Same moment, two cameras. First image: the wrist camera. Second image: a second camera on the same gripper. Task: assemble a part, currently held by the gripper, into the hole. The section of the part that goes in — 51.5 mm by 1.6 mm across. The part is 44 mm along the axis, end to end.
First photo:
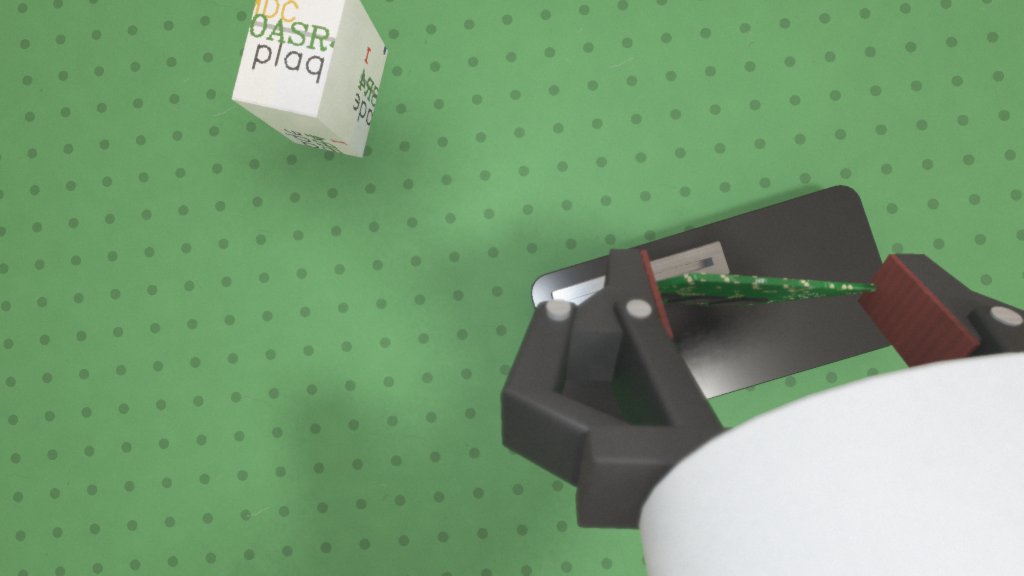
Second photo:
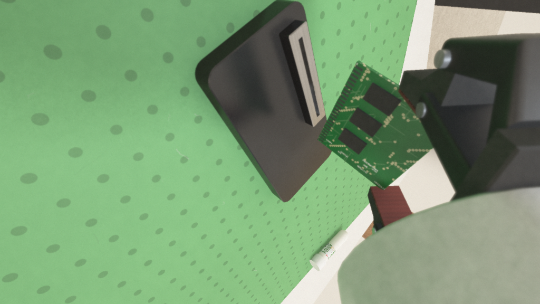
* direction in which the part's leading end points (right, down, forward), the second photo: [-0.72, -0.62, 0.31]
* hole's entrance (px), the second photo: (311, 82)
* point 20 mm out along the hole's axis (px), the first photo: (656, 279)
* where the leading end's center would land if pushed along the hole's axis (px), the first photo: (651, 301)
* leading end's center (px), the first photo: (668, 301)
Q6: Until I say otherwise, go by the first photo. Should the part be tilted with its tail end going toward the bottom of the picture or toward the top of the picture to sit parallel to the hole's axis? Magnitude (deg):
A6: down, 5 degrees
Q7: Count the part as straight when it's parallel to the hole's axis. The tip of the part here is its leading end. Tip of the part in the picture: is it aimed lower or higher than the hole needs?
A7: lower
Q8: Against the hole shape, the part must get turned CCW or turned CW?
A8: CCW
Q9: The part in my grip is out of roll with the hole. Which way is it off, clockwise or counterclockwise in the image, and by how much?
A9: Clockwise, by 18°.
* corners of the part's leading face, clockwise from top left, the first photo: (595, 295), (735, 301), (735, 306), (595, 300)
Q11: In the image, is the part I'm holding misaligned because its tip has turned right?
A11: No
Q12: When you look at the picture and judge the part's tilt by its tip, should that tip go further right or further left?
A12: The tip should go further right.
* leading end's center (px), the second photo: (334, 106)
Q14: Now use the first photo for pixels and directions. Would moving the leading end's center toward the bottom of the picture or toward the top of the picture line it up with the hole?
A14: up
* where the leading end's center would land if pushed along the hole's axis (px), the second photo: (302, 93)
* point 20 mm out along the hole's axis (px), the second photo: (341, 94)
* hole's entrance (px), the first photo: (640, 282)
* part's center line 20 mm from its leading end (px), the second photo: (368, 130)
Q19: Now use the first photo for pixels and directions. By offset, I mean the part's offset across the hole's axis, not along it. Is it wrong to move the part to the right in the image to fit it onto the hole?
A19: Yes
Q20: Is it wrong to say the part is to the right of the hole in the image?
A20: No
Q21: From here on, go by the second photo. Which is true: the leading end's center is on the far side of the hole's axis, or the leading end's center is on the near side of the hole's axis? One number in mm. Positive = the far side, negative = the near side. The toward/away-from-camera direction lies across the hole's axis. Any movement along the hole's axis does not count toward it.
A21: -3.5
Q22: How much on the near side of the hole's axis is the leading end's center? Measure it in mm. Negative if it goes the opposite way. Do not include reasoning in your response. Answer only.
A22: 3.5
